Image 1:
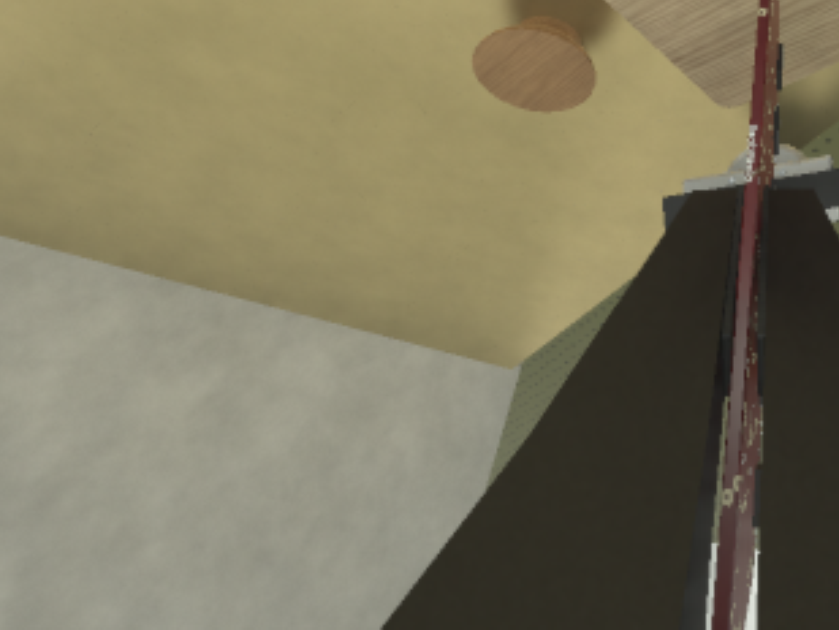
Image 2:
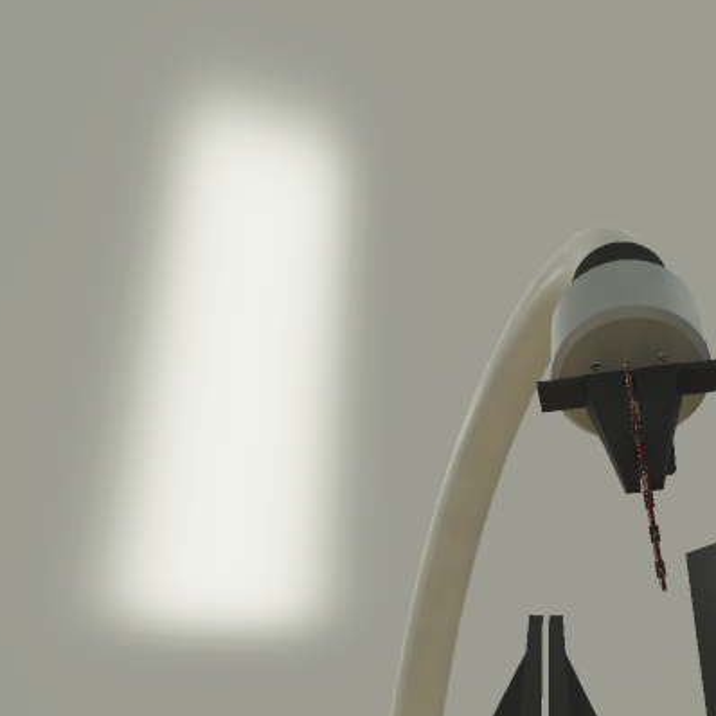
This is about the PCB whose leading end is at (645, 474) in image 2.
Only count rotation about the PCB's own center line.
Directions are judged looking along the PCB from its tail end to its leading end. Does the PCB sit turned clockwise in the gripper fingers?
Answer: yes
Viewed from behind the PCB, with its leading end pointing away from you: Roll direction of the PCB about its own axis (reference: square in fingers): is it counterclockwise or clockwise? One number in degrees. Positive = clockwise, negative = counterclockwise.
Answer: +3.2
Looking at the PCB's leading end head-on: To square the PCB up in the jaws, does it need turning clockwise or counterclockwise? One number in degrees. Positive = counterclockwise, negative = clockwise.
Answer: -3.2
